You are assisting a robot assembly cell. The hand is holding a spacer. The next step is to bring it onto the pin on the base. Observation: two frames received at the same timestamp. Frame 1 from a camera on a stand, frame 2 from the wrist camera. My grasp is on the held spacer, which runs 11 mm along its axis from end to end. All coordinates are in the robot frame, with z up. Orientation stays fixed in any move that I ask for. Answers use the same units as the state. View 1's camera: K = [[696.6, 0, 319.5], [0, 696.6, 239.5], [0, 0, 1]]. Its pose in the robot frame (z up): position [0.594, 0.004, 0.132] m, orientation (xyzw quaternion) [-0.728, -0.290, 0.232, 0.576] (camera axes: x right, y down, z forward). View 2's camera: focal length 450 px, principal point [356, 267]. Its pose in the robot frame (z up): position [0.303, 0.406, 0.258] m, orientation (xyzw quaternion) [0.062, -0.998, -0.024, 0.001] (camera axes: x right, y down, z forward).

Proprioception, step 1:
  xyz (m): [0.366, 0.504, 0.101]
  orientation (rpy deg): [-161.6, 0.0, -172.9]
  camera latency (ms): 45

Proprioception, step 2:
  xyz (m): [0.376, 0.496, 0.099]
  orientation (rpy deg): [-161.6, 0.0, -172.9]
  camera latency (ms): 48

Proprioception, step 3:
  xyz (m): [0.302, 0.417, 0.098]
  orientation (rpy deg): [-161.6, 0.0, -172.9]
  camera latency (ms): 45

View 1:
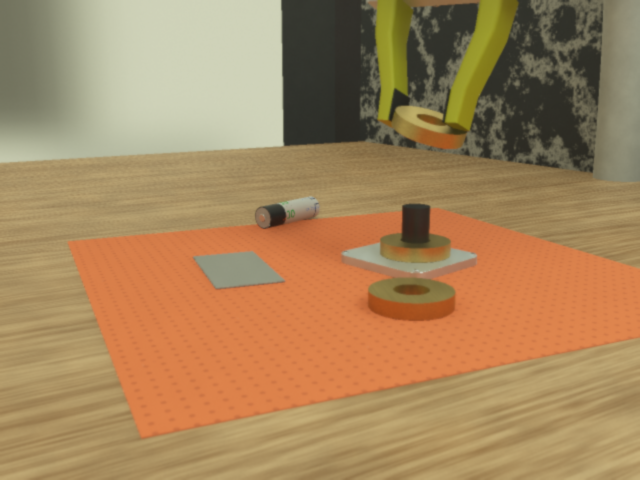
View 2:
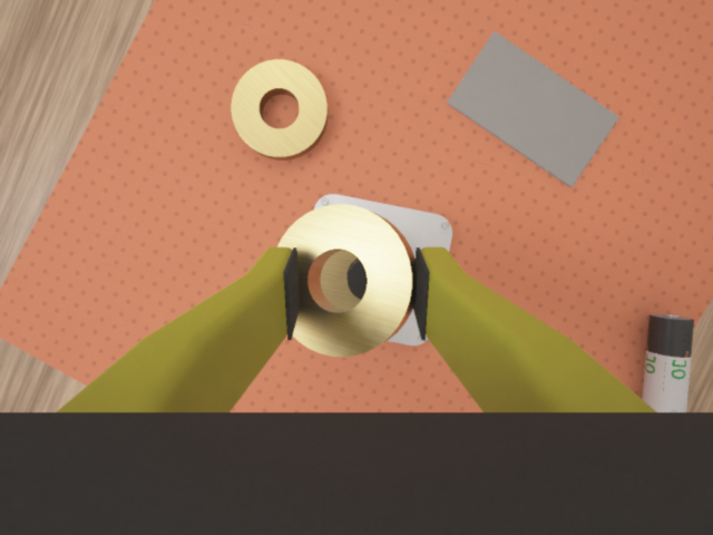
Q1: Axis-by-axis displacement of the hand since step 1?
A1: [-0.064, -0.087, -0.003]
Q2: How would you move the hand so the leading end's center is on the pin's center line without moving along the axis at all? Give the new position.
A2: [0.293, 0.420, 0.098]
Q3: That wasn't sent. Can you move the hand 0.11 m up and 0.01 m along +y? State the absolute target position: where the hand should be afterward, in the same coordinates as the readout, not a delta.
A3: [0.302, 0.427, 0.208]
